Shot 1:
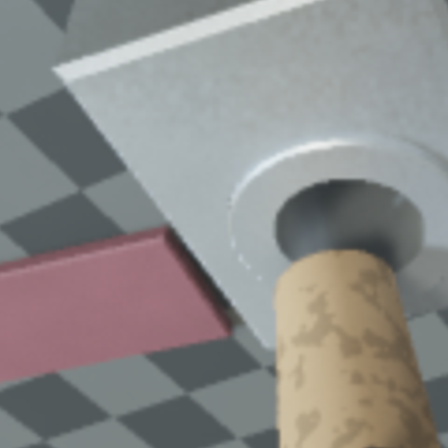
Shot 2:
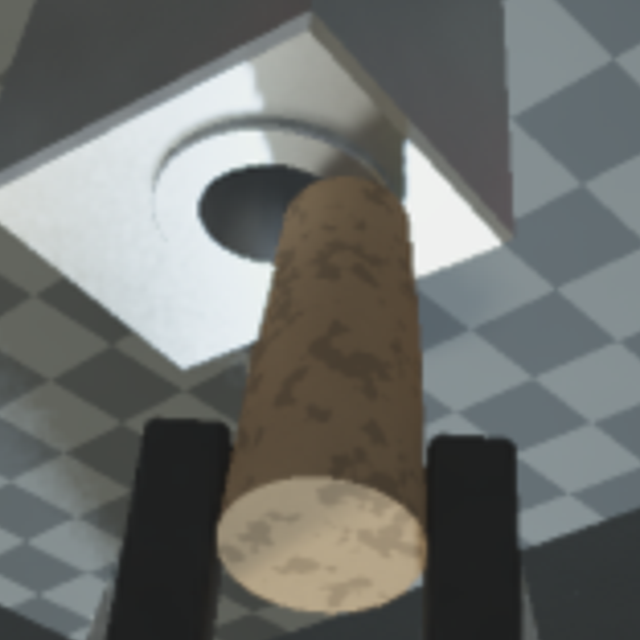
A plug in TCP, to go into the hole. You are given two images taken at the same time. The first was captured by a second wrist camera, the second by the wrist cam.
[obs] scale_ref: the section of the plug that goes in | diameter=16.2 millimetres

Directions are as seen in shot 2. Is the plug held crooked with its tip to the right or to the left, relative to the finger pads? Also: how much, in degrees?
0°
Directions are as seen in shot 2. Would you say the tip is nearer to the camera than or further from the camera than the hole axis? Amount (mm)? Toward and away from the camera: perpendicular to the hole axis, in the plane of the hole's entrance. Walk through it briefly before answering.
Shot 2: tip at (348, 227), hole at (272, 216)
Shot 1: tip at (335, 288), hole at (350, 232)
Let g be the gap along the axis, d the offset away from shot 2's camera, and s the offset to the right in shot 2
s ≈ 8.2 mm
In shot 2 it looks 0.1 mm out along the axis: 0.75 g + 0.66 d - 0.03 s = 0.1
In shot 1 it looks -1.5 mm across the axis (right is positive): -0.96 d - 0.28 s = -1.5
Solving: g = 1.2 mm, d = -0.8 mm
Answer: 0.8 mm nearer
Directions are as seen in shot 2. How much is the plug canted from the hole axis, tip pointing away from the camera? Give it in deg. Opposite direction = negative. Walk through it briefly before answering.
Tip at (348, 227)
30 mm back along its center line: (330, 444)
If it were straight, that would be at (329, 476)
The difference has a component of 28.6 px nearer to the camera
At about 6.02 px/mm, that's 28.6 / 6.02 = 4.8 mm
Its tail end leans asin(4.8 / 30) = 9° that way, so its tip points further from the camera
Answer: 9
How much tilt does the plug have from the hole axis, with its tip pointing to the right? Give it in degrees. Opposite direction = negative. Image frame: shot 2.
1
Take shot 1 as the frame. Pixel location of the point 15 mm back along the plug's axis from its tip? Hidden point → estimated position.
(351, 400)
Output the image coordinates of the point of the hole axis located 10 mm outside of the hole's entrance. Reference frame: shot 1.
(347, 303)
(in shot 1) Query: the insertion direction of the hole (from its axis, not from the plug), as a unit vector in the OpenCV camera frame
[0.01, -0.73, 0.68]
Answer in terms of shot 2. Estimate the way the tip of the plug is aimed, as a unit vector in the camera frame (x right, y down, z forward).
[0.06, -0.56, 0.83]
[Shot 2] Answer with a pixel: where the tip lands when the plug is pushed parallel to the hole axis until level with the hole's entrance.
(348, 219)
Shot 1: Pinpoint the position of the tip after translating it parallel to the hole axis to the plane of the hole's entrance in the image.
(335, 280)
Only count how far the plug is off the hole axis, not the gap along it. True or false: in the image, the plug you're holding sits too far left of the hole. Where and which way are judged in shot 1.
True
